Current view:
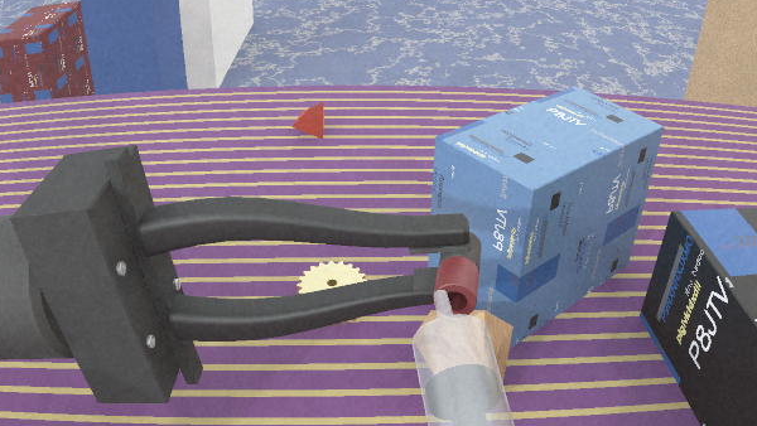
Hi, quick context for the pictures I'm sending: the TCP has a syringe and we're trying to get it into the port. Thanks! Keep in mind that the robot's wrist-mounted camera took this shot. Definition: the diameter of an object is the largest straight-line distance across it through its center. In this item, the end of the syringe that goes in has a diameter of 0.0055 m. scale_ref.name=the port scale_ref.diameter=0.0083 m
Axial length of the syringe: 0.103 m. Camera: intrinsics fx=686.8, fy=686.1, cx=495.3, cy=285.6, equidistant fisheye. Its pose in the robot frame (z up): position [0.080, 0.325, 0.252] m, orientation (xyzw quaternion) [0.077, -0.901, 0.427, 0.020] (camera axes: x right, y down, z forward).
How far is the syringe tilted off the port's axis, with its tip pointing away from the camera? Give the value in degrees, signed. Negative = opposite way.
-11

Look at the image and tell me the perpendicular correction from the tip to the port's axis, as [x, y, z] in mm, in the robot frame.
[-4.8, -0.2, -4.9]

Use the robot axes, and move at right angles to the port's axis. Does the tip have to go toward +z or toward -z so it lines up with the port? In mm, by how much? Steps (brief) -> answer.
Move to the right ≈ 5.0 mm, along [-1.00, -0.08, -0.05]
Move further from the camera ≈ 4.6 mm, along [0.05, 0.04, -1.00]
z: 5.0 × -0.05 + 4.6 × -1.0 = -4.8 mm
Final answer: -z, 4.8 mm

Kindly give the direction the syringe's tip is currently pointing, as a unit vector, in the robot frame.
[0.36, -0.92, 0.17]

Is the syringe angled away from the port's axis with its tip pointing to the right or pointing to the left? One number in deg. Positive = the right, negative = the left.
-17

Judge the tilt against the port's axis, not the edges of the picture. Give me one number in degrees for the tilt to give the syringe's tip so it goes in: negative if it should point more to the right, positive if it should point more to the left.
-17°

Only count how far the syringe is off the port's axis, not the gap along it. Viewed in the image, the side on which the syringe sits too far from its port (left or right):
Left

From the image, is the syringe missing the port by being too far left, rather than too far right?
Yes

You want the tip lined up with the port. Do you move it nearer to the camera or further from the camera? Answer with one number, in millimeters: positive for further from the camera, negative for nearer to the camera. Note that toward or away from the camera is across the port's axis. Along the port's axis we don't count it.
4.6

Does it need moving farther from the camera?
Yes.

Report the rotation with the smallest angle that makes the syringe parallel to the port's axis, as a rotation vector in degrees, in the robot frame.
[12, 2, -16]
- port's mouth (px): [454, 301]
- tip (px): [440, 294]
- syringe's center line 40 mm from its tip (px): [465, 401]
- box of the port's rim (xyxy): [442, 291, 467, 311]
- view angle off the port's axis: 39°
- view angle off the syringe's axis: 52°
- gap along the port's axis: 3.0 mm
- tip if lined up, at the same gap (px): [453, 307]
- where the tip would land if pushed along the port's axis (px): [441, 288]
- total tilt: 20°
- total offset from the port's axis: 6.8 mm
